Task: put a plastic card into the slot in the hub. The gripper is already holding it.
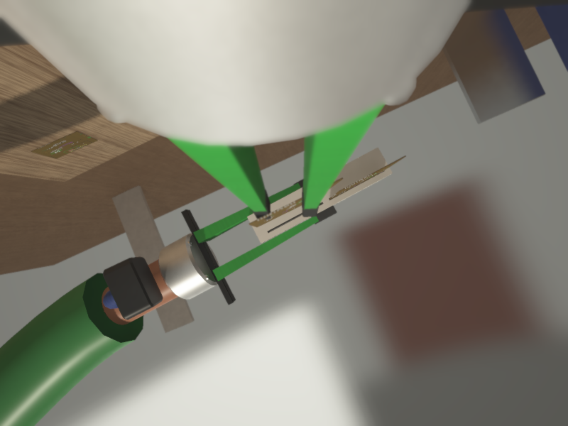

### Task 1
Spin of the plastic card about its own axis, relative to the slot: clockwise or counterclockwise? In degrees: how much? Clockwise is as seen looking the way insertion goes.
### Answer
2 degrees clockwise
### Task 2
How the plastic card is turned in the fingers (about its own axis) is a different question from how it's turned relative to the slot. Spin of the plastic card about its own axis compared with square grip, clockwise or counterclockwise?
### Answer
Counterclockwise
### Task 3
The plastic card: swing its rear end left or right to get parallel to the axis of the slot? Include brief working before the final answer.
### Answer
Leading end at (287, 211)
50 mm back along its center line: (291, 206)
If it were straight, that would be at (287, 206)
The difference has a component of 4.8 px right
At about 1.59 px/mm, that's 4.8 / 1.59 = 3.0 mm
Its rear end leans asin(3.0 / 50) = 3° that way, so its leading end points left
So: Left
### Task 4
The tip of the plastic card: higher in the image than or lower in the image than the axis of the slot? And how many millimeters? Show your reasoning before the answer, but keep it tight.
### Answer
Leading end at (287, 211), slot at (295, 217)
Gap along the axis ≈ 25.3 mm
Pushed straight in, it lands at (287, 213)
Its miss has a component of 3.8 px up in the image
Scale that way ≈ 1.14 px/mm
Offset = 3.8 / 1.14 = 3.3 mm
So: 3.3 mm higher
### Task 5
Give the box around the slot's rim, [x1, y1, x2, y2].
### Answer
[267, 202, 323, 233]
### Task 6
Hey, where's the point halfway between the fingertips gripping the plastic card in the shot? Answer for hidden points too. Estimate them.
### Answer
(286, 209)
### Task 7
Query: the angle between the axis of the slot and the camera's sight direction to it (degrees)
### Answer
3
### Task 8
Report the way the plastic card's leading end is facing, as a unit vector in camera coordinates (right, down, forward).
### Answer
[-0.04, 0.06, 1.00]
